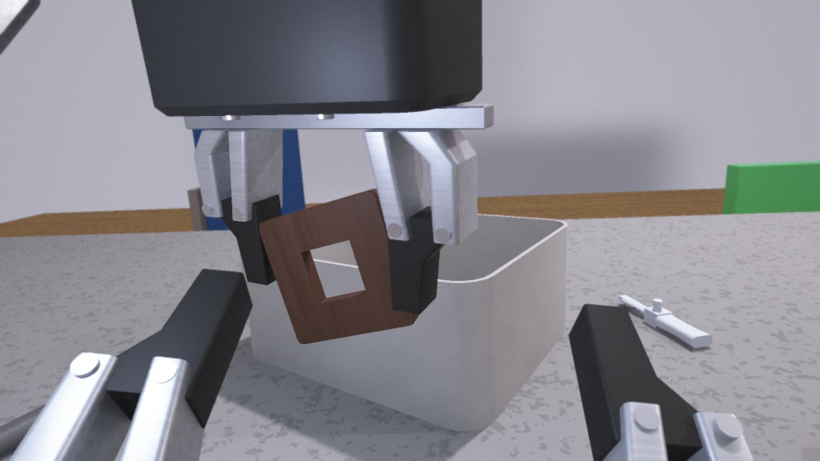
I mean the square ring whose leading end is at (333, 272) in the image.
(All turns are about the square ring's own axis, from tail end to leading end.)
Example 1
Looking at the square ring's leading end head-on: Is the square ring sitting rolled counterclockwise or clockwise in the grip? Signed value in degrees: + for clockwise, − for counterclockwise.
-17
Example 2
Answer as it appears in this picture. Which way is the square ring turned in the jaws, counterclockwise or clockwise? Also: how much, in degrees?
counterclockwise, 17 deg
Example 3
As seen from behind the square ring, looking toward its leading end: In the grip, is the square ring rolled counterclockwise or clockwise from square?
clockwise
